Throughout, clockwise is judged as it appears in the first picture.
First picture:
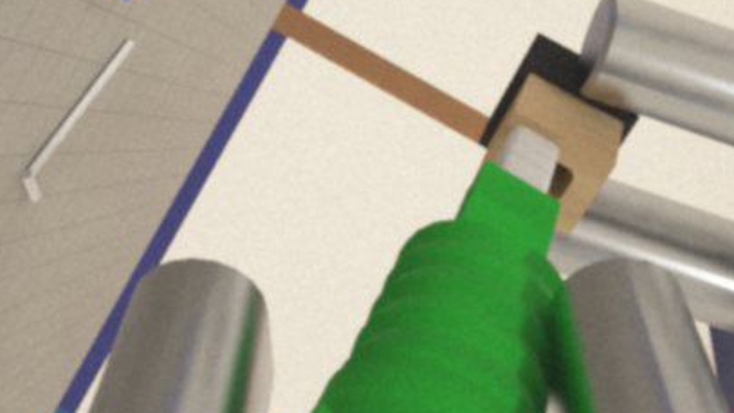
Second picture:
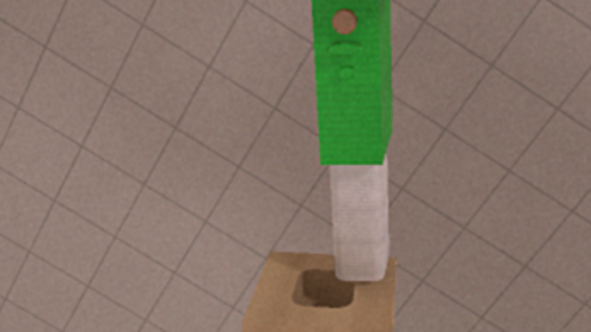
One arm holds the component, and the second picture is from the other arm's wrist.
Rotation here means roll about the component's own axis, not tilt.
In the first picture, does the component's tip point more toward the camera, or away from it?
away
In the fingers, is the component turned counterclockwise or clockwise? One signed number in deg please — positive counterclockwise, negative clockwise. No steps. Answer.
-26
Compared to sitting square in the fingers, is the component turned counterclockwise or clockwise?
clockwise
